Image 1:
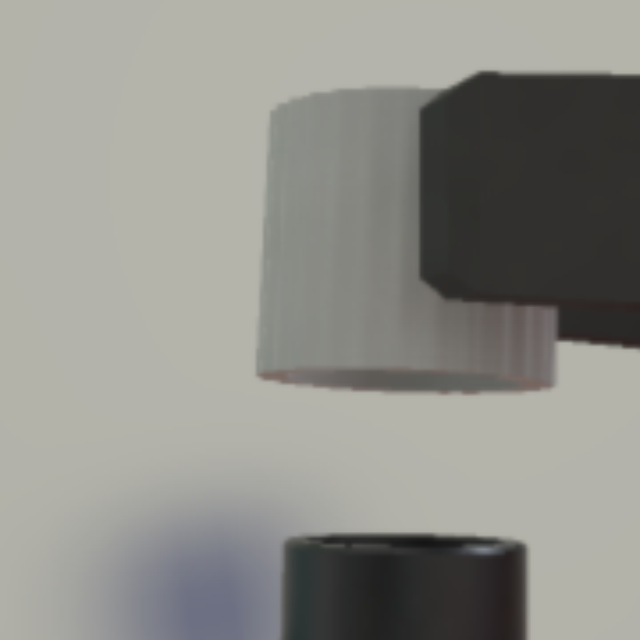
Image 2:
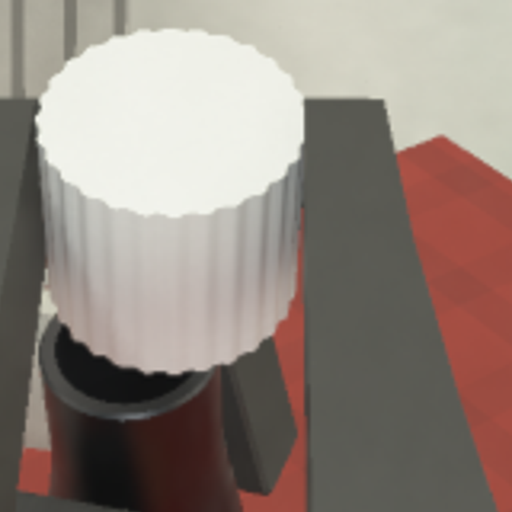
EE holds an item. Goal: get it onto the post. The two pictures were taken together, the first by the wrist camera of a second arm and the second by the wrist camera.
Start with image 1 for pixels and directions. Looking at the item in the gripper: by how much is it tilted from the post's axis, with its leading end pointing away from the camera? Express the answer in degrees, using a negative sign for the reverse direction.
-3
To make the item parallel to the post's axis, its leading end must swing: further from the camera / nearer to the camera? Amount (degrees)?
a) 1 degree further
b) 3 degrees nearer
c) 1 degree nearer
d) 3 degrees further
d
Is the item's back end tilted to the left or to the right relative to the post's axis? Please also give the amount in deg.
Right, 1 degree
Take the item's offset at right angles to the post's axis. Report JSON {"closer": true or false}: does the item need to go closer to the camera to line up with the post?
{"closer": true}
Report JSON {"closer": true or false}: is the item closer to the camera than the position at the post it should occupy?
{"closer": false}
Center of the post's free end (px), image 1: [405, 540]
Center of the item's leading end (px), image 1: [405, 381]
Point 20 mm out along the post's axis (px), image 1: [410, 243]
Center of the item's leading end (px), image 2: [172, 275]
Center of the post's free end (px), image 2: [129, 345]
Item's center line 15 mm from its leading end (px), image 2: [172, 151]
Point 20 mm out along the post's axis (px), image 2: [115, 186]
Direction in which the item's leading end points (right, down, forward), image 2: [-0.04, 0.71, 0.70]
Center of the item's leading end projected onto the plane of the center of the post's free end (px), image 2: [177, 357]
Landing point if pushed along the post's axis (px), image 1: [402, 536]
